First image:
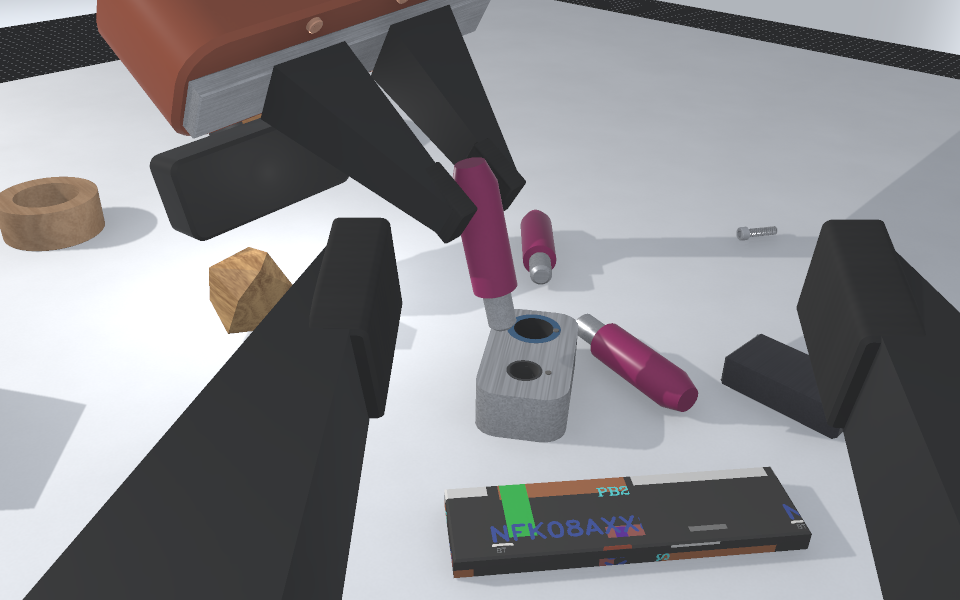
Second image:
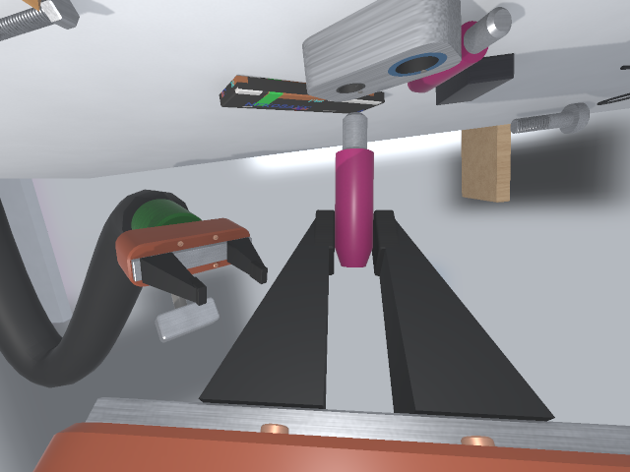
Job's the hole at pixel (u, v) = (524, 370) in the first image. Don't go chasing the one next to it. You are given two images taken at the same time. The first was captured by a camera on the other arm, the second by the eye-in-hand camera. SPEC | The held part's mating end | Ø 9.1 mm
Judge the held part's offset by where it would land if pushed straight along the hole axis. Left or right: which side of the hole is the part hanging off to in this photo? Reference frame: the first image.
left
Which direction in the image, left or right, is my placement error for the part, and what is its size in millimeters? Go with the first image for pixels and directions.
Left, 7.4 mm
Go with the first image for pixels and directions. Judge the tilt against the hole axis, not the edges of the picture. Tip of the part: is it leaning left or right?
Right.
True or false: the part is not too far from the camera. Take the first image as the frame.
False
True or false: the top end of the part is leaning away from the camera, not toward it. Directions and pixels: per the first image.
True
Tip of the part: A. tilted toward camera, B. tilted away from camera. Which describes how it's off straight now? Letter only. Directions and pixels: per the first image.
A
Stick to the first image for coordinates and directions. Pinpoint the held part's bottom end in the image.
(503, 326)
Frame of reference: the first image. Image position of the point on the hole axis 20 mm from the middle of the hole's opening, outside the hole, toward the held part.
(527, 317)
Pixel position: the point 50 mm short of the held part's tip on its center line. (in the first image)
(473, 179)
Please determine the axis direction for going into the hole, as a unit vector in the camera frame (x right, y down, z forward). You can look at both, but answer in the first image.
[-0.02, 0.86, 0.50]
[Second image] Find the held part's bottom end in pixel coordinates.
(355, 115)
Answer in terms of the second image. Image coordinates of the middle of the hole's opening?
(350, 88)
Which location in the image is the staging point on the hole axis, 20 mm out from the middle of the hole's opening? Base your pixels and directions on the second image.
(354, 141)
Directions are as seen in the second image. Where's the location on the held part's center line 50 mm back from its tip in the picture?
(353, 251)
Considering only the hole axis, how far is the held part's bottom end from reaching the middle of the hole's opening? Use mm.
12.3 mm
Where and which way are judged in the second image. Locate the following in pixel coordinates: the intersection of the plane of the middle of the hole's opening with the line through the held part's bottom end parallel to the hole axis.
(352, 79)
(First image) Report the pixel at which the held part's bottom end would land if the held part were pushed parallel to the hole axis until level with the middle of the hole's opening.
(501, 358)
